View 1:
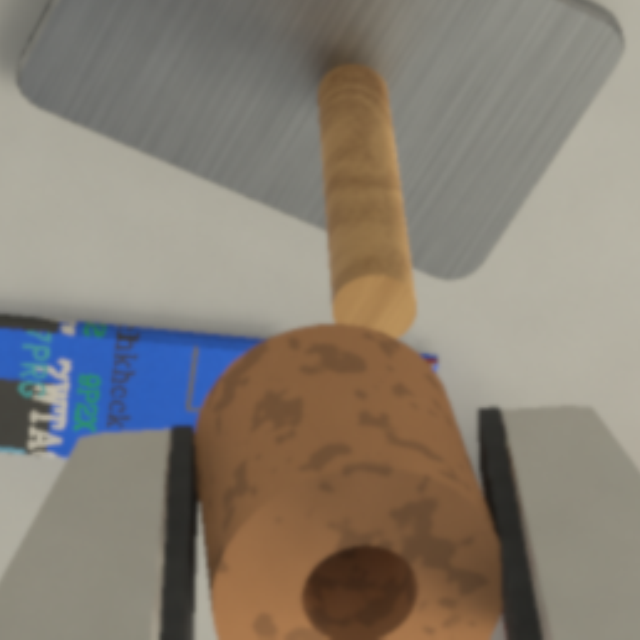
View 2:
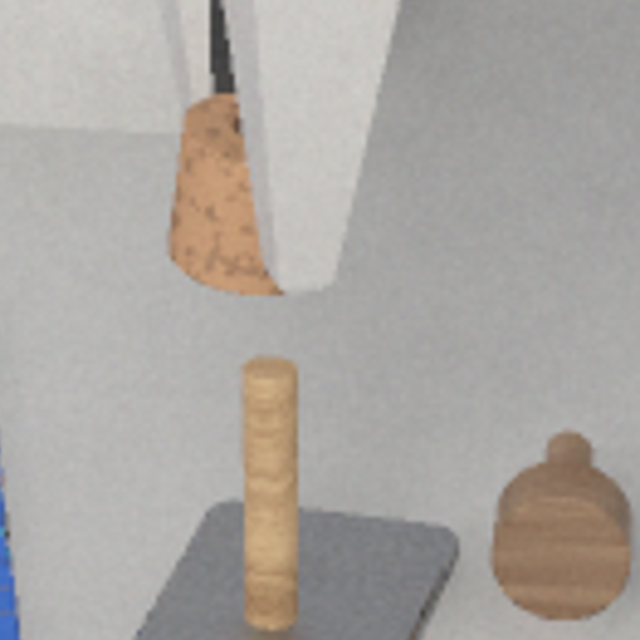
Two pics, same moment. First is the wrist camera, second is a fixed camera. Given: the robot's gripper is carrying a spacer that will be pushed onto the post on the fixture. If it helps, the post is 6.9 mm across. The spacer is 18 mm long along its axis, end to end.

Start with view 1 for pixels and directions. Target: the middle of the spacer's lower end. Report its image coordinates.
(323, 436)

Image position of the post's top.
(374, 310)

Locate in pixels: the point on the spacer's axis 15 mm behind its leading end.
(353, 565)

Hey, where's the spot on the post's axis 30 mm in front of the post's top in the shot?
(403, 586)

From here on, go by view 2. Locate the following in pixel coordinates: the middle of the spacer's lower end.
(245, 258)

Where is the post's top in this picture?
(269, 368)

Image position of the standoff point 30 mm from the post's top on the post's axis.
(268, 143)

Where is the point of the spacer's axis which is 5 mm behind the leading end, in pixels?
(250, 222)

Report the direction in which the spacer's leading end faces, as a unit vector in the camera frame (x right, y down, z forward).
[-0.08, 0.91, 0.42]

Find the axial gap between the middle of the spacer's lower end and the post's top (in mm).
13 mm

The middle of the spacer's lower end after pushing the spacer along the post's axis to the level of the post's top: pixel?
(246, 354)

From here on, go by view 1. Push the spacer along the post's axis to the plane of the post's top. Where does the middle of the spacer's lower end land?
(317, 329)

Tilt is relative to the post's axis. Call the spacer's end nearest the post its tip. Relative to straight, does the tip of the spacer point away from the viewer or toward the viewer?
away

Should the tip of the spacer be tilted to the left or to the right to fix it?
The tip should be tilted to the right.

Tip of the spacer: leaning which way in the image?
Left

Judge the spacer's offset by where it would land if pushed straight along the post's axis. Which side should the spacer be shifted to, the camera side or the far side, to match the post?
The camera side, 1 mm.

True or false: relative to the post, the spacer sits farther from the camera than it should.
True

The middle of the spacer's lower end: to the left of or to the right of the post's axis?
left

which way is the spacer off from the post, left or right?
left

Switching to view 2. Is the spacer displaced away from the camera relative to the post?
Yes

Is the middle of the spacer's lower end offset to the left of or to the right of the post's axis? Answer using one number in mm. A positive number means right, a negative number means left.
-3

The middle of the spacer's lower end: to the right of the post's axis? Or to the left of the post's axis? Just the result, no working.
left
